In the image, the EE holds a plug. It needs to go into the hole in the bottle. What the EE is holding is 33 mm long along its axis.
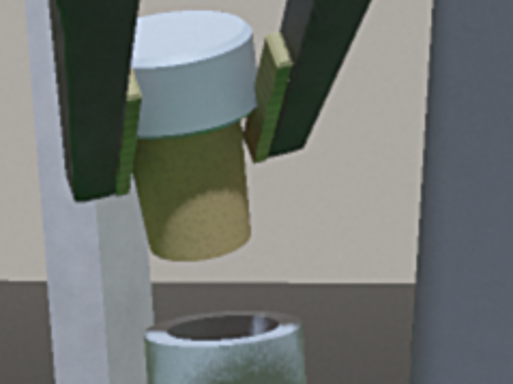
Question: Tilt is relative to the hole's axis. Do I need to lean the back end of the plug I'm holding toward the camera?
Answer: No.
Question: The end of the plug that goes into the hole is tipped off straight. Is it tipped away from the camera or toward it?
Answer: away
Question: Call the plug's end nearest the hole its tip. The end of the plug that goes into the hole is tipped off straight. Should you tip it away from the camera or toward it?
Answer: toward
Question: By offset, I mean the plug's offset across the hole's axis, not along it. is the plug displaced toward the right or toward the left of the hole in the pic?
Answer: toward the left
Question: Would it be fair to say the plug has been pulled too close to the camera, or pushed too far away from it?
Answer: pulled
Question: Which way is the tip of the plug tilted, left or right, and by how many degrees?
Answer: Right, 4 degrees
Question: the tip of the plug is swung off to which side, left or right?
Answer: right
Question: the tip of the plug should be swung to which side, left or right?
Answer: left
